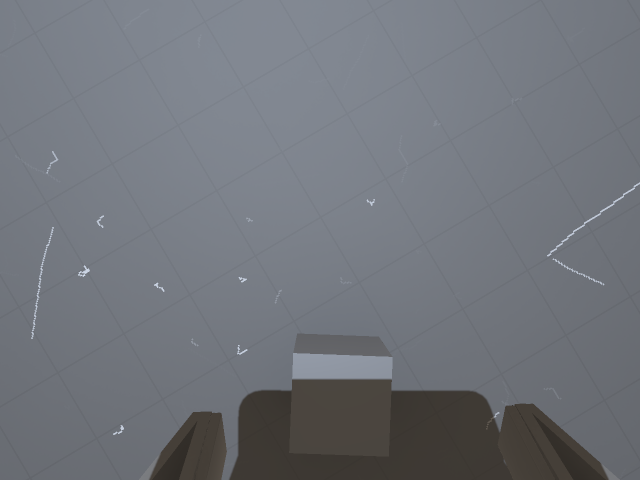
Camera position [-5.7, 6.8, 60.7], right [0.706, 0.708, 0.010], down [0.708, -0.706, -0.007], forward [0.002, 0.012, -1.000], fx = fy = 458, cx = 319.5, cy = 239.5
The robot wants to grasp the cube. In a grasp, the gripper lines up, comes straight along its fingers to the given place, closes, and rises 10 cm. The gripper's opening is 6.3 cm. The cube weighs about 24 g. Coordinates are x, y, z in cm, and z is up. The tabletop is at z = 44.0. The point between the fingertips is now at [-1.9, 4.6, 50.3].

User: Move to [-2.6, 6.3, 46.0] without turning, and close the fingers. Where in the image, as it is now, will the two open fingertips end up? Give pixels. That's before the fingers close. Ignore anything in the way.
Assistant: [274, 323] and [470, 319]

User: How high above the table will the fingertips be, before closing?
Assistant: 2.0 cm

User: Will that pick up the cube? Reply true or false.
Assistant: false

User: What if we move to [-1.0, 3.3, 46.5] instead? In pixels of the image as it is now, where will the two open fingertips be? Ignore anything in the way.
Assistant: [240, 431] and [443, 426]

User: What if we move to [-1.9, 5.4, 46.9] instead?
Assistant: [265, 365] and [473, 360]
